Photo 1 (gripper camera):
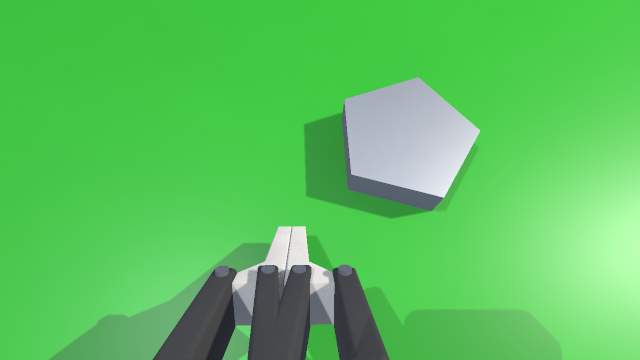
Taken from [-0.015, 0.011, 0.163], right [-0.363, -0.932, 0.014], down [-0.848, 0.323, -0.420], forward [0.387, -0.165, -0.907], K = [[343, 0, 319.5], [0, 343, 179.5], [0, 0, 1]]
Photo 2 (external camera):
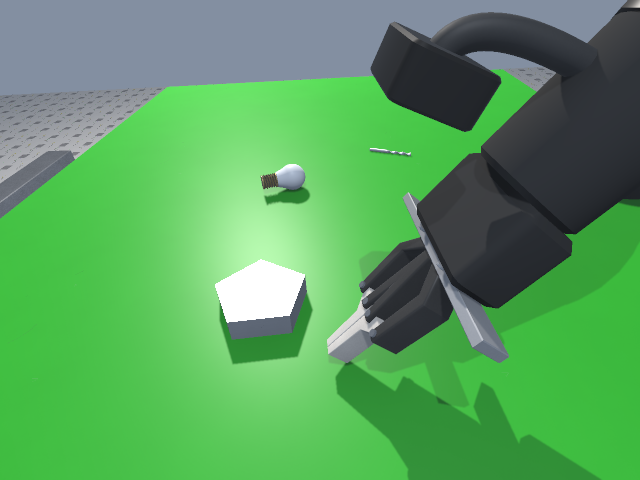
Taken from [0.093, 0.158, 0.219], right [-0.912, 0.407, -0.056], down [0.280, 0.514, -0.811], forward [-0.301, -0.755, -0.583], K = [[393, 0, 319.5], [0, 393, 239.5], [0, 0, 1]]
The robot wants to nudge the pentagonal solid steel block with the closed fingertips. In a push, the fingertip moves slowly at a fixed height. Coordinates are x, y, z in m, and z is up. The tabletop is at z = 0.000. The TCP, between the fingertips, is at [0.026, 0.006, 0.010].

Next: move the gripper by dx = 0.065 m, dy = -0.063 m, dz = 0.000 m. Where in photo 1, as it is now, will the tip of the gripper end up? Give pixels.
[360, 95]

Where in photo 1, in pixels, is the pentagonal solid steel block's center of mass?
[403, 142]

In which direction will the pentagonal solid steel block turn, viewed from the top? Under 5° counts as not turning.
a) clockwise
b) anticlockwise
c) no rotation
a

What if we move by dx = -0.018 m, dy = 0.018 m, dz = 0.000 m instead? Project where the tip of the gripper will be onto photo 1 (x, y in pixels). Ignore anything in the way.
[265, 296]
